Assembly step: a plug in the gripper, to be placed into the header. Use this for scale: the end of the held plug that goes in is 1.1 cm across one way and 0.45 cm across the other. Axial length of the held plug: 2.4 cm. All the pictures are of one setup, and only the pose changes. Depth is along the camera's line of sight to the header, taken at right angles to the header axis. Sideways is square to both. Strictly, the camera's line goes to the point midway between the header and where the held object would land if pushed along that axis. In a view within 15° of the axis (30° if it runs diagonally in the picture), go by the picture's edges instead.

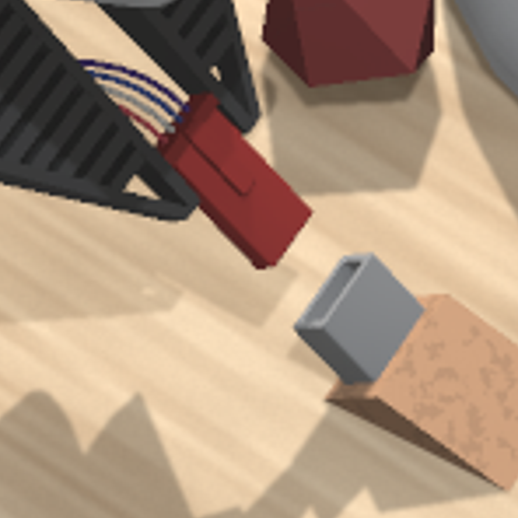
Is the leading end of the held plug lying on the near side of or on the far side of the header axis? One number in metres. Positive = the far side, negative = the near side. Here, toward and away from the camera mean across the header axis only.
0.0000
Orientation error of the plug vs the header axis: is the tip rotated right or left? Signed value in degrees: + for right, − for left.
0
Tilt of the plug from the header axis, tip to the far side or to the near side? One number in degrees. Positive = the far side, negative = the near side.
0
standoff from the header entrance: 0.0106 m

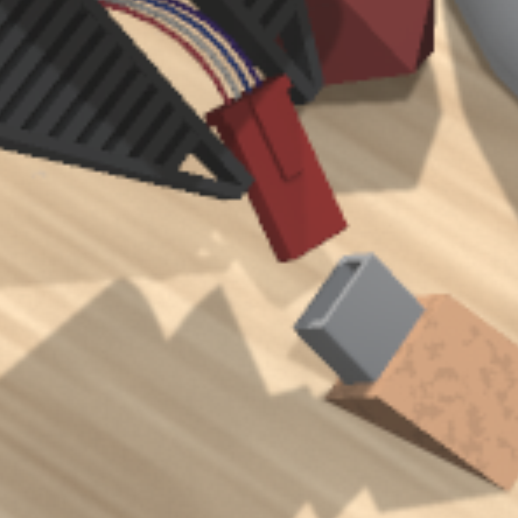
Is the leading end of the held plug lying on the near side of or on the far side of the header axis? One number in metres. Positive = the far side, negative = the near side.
0.0041
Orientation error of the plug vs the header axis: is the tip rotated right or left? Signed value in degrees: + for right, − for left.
-18
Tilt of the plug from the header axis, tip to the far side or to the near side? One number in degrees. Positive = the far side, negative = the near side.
-11
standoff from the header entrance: 0.0055 m
